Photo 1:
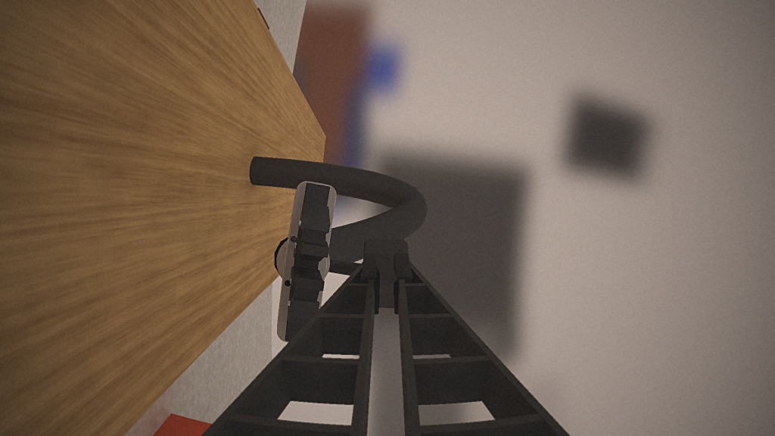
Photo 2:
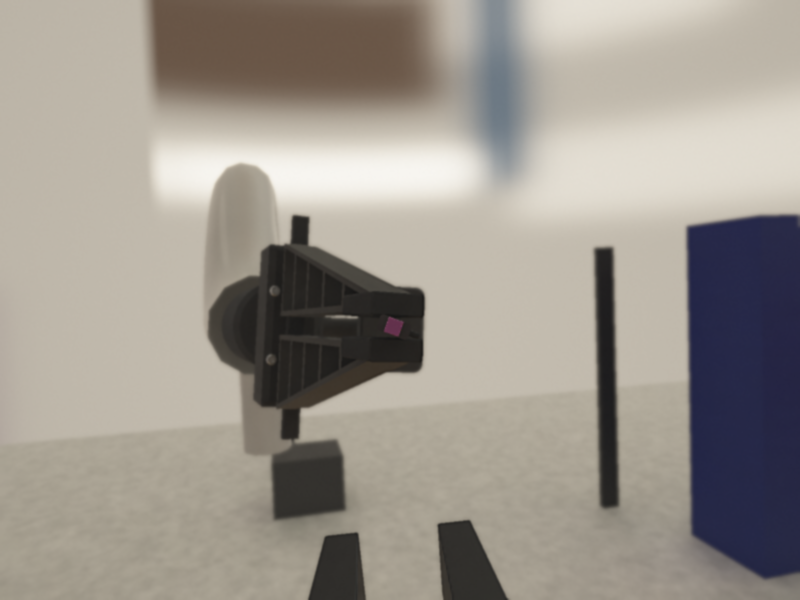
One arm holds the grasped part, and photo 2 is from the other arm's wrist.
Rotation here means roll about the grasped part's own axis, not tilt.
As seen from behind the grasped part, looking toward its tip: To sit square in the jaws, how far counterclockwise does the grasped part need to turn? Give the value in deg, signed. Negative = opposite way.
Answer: -18

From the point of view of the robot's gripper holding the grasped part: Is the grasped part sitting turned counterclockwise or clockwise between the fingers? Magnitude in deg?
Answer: Counterclockwise, 18°

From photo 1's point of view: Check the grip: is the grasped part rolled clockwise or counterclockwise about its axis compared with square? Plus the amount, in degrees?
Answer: Counterclockwise, 18°

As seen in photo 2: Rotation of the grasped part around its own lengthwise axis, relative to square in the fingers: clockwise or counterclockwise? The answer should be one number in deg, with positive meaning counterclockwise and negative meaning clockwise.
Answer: -18

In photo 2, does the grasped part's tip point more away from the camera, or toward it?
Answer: Toward
